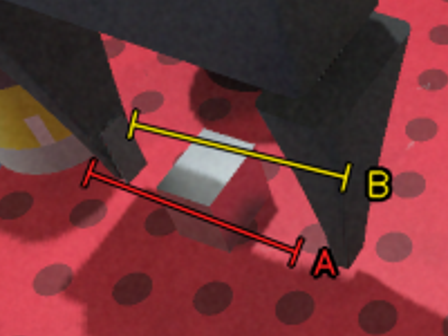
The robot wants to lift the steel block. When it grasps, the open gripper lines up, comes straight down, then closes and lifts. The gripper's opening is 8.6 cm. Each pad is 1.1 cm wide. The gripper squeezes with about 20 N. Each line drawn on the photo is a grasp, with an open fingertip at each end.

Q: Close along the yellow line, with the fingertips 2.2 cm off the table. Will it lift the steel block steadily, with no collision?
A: Yes.
